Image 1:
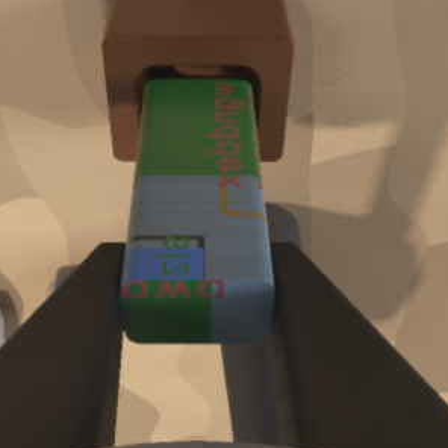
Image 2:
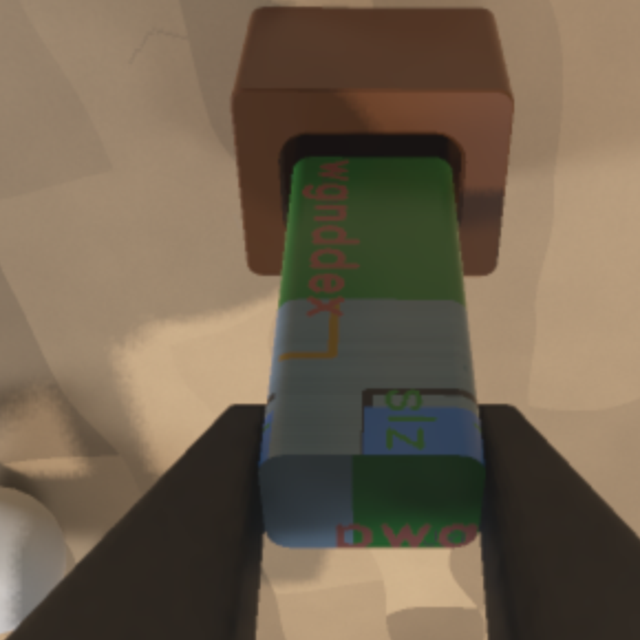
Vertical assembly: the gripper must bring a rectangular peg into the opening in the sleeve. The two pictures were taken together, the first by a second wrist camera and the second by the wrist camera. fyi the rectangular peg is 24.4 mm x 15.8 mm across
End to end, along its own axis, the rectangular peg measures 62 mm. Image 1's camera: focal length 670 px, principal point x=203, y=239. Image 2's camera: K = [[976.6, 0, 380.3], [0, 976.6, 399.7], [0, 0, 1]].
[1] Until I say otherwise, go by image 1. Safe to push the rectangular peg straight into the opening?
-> Yes. It's lined up and straight, so guide it straight in.
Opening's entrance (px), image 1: x=198, y=104
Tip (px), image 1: x=198, y=110
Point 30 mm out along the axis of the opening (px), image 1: x=198, y=183
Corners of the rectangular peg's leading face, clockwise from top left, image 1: x=143, y=79, x=252, y=79, x=249, y=139, x=146, y=138
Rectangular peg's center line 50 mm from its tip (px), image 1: x=197, y=262
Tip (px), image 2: x=372, y=202
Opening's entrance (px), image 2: x=372, y=190
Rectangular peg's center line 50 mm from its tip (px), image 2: x=372, y=427
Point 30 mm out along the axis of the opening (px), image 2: x=372, y=305
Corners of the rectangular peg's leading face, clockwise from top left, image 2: x=291, y=157, x=453, y=157, x=447, y=244, x=297, y=244
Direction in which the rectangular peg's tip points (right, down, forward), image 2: [-0.01, -0.69, 0.73]
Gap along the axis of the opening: 3.0 mm
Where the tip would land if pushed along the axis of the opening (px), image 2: x=372, y=192
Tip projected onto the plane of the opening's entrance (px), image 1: x=198, y=103

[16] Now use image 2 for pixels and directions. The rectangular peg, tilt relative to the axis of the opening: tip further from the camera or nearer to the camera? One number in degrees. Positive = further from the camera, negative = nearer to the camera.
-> 0
